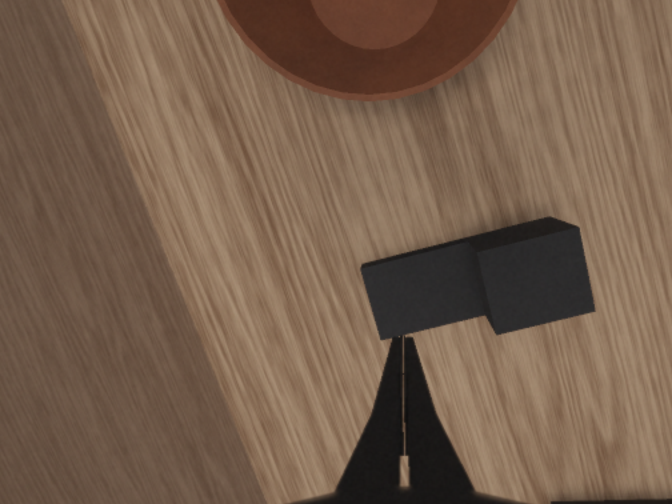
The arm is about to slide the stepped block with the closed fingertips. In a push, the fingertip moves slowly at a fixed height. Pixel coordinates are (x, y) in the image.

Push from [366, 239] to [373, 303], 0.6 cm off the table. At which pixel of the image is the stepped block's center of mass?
[495, 276]

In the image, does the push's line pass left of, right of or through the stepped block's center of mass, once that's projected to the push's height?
Left of it

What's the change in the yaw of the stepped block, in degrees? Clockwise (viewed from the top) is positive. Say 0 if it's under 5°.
-20
